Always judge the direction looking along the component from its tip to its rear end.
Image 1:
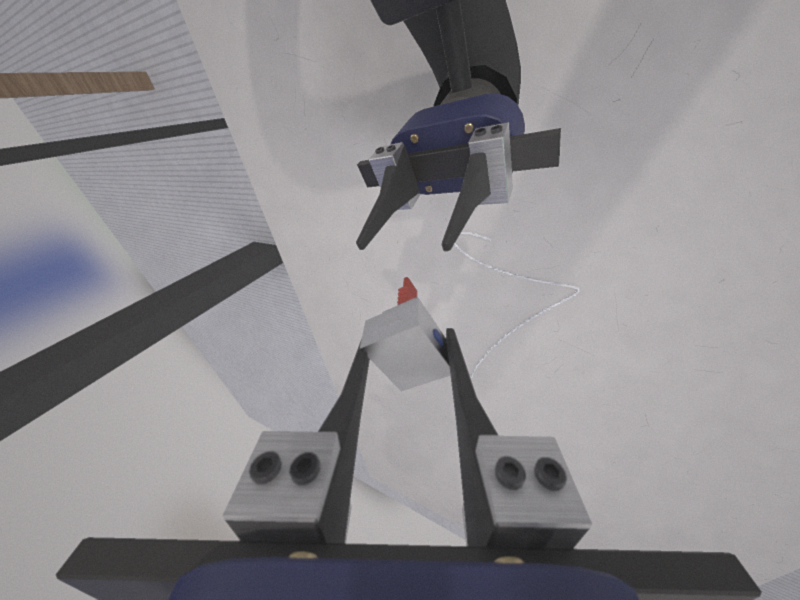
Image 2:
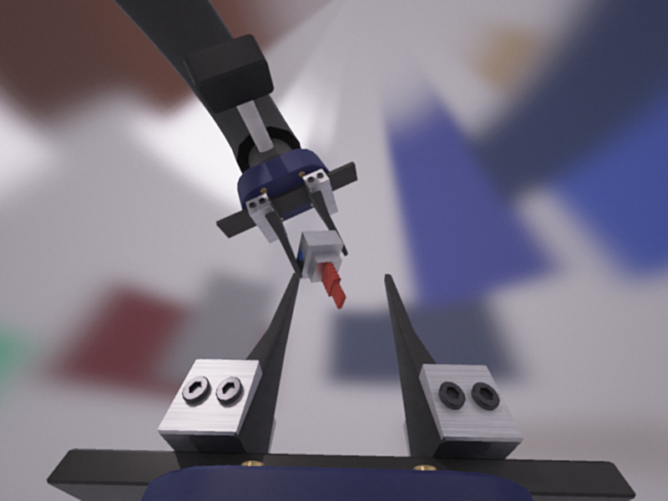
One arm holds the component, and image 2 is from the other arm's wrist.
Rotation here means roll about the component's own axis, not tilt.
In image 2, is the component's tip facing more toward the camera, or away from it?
Toward
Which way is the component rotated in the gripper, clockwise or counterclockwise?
Clockwise
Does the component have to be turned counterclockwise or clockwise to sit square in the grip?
Counterclockwise
